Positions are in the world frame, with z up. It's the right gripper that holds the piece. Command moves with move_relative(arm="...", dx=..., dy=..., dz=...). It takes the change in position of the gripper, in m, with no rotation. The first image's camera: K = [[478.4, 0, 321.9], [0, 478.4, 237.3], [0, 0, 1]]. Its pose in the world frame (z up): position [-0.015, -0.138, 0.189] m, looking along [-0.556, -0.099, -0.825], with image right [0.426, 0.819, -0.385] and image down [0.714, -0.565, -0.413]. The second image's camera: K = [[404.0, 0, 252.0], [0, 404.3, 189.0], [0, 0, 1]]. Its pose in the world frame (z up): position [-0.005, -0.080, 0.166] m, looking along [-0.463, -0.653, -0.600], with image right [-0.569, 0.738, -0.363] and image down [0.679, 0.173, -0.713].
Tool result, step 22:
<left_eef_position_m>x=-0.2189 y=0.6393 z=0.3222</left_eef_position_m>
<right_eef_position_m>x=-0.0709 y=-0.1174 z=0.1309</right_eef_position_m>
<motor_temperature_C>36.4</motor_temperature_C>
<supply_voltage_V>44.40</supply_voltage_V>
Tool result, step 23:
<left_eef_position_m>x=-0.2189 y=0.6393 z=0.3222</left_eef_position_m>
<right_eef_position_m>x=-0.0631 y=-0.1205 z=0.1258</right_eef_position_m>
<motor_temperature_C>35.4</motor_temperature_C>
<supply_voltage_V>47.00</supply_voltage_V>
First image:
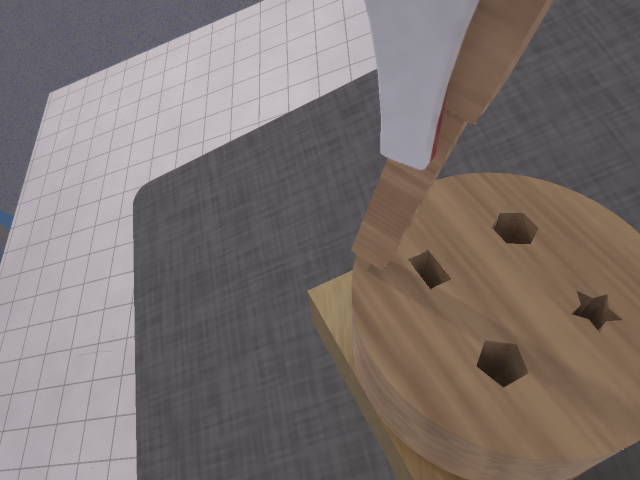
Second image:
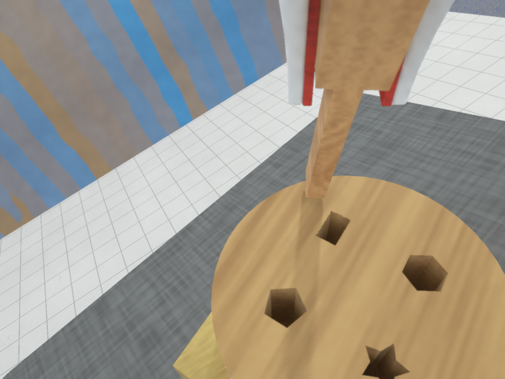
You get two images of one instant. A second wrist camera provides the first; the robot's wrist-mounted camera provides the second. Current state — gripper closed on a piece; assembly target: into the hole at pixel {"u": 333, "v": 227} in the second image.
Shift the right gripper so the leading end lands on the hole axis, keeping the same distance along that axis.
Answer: move_relative(arm="right", dx=0.0082, dy=0.0098, dz=-0.0039)
